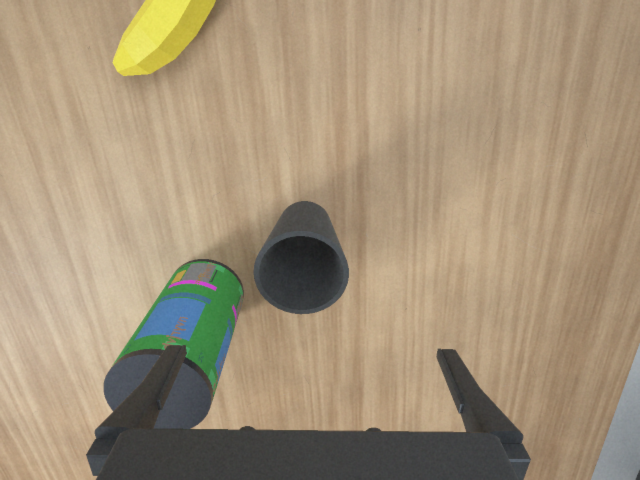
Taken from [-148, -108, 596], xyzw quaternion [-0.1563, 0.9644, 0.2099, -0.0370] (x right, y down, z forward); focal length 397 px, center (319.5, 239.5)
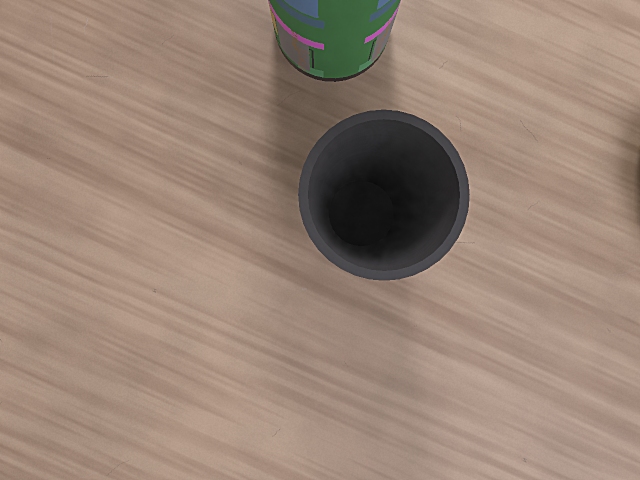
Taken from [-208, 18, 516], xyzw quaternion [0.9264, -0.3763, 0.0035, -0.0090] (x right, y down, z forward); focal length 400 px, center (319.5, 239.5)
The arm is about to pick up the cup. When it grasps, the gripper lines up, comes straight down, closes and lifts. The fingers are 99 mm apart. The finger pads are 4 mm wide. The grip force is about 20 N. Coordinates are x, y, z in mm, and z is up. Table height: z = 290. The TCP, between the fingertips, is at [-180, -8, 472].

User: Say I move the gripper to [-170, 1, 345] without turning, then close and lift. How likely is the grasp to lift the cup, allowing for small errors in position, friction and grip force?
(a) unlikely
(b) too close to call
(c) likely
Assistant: b
